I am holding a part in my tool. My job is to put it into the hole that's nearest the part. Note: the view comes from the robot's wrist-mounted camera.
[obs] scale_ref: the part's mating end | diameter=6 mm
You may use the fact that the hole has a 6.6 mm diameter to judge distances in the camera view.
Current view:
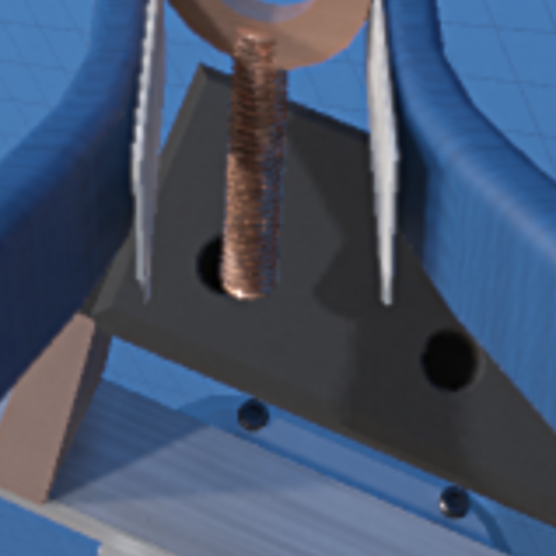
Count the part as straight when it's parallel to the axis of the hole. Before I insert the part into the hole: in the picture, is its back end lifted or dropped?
Lifted

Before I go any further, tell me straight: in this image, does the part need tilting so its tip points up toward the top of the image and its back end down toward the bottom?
Yes

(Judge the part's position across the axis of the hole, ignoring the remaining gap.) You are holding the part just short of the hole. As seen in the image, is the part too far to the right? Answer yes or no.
Yes

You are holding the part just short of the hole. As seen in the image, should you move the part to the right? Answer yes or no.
No

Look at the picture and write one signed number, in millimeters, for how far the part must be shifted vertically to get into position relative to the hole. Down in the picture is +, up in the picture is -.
-3 mm

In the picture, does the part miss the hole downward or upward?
It misses downward in the picture.

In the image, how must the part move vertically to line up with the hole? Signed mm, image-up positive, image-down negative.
+3 mm
